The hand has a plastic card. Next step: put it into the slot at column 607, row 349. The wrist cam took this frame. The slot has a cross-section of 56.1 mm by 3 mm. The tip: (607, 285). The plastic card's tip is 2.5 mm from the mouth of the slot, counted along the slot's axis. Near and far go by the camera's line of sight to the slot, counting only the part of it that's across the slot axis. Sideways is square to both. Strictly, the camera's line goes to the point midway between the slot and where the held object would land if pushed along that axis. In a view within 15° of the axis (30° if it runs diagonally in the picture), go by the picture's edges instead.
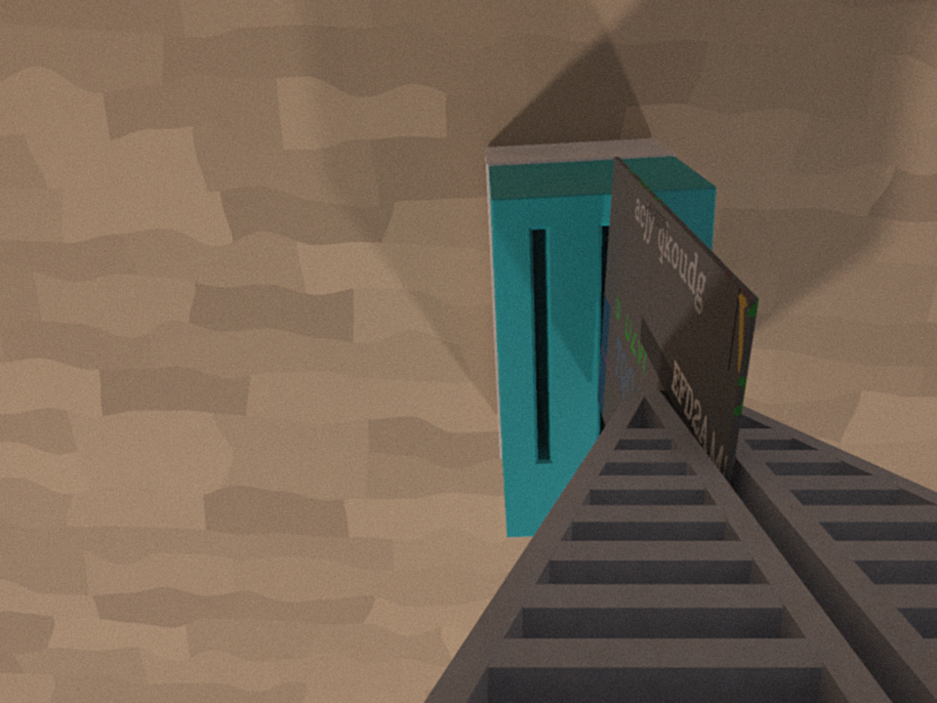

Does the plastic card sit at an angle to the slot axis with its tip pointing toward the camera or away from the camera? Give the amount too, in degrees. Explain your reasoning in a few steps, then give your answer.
Tip at (607, 285)
50 mm back along its center line: (656, 387)
If it were straight, that would be at (656, 387)
The difference has a component of 0.0 px away from the camera
At about 5.71 px/mm, that's 0.0 / 5.71 = 0.0 mm
Its rear end leans asin(0.0 / 50) = 0° that way
Answer: 0°
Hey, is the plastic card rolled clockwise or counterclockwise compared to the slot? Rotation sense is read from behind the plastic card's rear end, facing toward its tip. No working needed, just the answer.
Clockwise
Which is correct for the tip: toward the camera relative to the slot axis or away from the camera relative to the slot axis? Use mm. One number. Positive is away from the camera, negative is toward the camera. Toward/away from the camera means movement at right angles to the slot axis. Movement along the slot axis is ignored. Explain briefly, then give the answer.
Tip at (607, 285), slot at (607, 349)
Gap along the axis ≈ 2.5 mm
Pushed straight in, it lands at (605, 282)
Its miss has a component of 62.7 px toward the camera
Scale that way ≈ 4.22 px/mm
Offset = 62.7 / 4.22 = 14.9 mm
Answer: -14.9
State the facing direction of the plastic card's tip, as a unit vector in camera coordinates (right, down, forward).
[0.00, -0.40, 0.92]
